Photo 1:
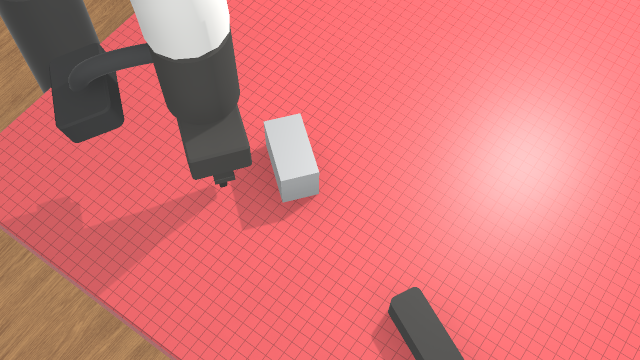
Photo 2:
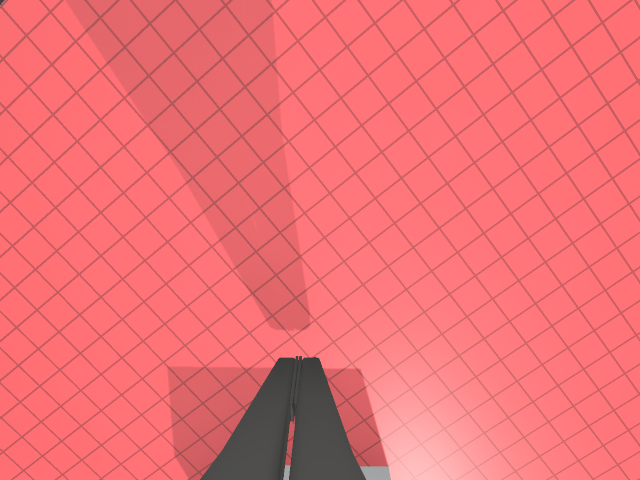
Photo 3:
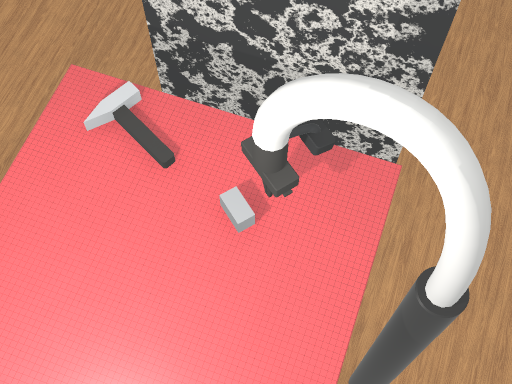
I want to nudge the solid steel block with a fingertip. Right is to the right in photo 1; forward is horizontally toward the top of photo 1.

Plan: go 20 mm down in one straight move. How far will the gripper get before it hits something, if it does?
About 10 mm
